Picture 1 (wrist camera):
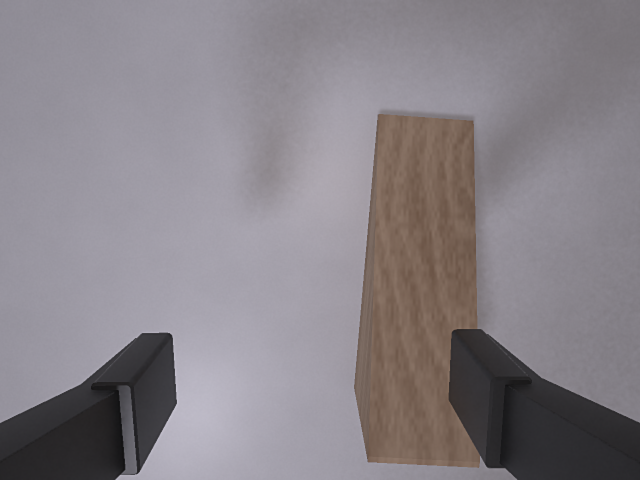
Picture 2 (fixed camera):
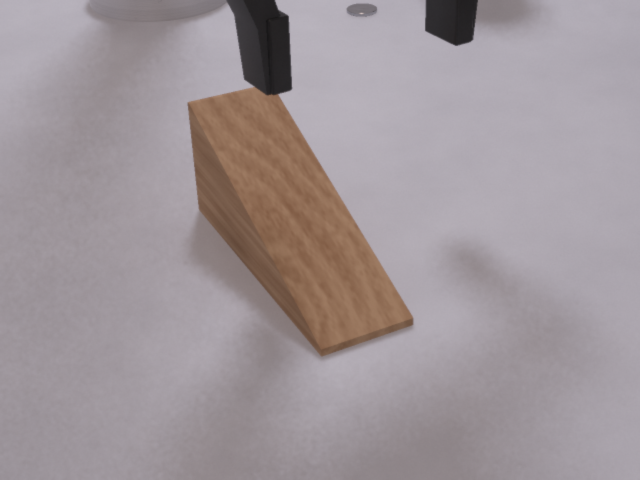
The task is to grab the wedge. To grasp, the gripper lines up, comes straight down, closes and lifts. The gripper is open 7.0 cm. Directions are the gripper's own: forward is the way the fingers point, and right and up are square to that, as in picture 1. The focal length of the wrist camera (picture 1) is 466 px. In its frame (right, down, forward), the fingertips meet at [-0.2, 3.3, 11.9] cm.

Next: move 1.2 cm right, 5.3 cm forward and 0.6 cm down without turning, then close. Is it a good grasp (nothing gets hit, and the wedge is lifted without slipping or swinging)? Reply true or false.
false
